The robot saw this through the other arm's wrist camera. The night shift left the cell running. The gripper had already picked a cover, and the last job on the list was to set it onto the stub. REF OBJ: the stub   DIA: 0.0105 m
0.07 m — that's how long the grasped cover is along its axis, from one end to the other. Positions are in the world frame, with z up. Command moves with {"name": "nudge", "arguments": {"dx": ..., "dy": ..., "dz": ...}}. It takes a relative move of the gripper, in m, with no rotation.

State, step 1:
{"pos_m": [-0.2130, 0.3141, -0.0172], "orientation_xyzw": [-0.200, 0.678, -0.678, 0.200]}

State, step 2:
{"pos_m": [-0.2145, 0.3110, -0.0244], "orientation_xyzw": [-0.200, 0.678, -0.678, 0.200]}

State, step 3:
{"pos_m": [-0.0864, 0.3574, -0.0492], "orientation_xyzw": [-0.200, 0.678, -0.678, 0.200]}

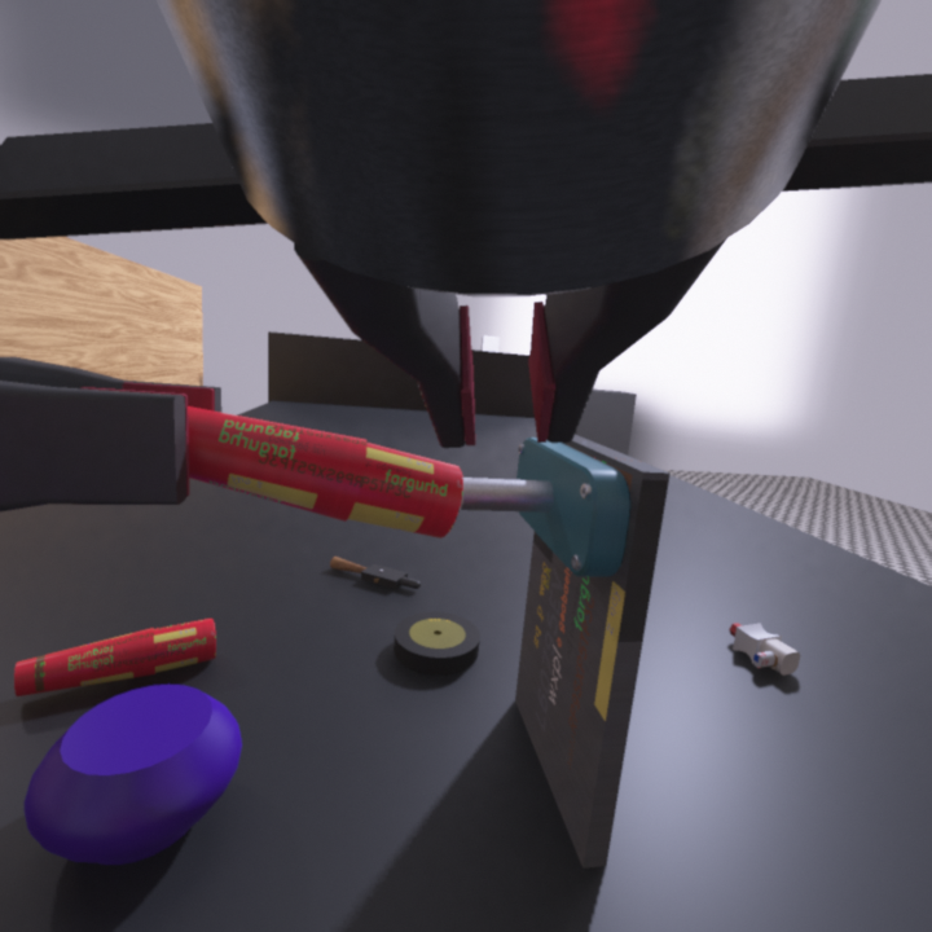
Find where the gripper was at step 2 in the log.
[-0.2145, 0.3110, -0.0244]
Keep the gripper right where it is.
{"name": "nudge", "arguments": {"dx": 0.0000, "dy": 0.0000, "dz": 0.0000}}
